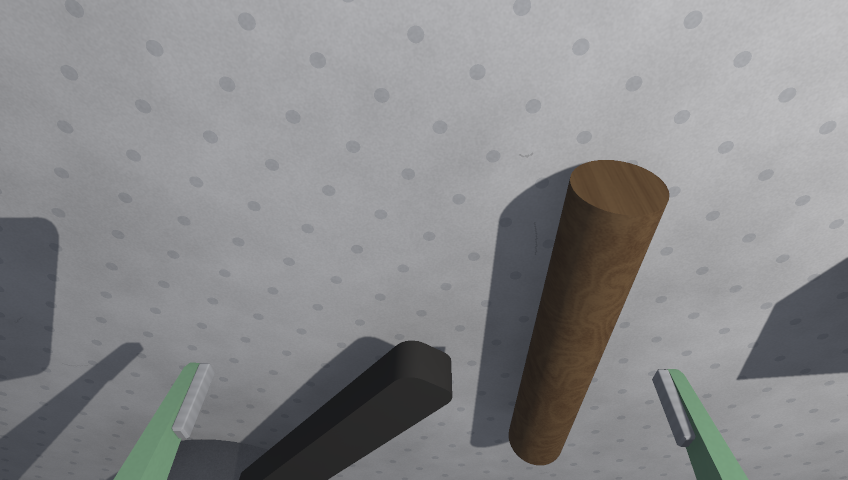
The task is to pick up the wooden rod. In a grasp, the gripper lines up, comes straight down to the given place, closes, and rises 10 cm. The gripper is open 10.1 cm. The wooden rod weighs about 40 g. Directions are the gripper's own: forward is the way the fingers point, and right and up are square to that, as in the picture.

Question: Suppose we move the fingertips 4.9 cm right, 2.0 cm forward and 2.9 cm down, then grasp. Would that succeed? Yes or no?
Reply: No

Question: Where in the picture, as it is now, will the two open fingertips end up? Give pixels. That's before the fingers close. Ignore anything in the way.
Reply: [428, 366] and [767, 370]

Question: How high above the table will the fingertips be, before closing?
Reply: 3.3 cm

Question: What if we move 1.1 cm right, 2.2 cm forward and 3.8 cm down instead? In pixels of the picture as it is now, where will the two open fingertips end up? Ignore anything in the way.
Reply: [308, 374] and [627, 378]

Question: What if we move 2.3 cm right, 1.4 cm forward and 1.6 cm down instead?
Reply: [333, 356] and [704, 360]
